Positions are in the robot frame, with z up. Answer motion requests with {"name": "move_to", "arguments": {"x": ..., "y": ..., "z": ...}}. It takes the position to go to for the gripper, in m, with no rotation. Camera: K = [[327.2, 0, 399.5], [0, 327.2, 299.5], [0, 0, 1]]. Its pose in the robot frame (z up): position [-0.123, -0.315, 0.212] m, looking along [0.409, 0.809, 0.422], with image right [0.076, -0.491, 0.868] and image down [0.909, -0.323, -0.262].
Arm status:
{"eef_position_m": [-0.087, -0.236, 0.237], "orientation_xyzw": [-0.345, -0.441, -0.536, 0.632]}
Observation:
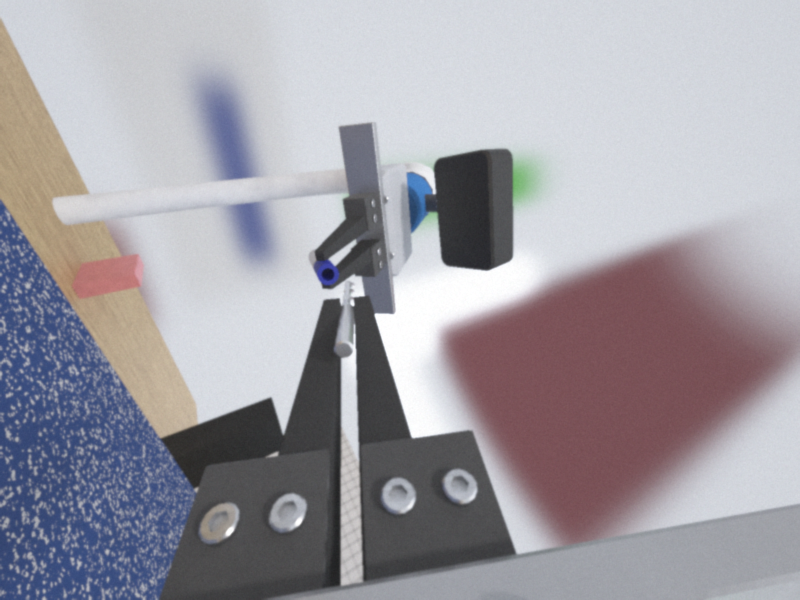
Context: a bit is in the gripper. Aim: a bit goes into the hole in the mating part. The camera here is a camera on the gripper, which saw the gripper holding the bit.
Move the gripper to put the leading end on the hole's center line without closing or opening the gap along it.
{"name": "move_to", "arguments": {"x": -0.088, "y": -0.235, "z": 0.232}}
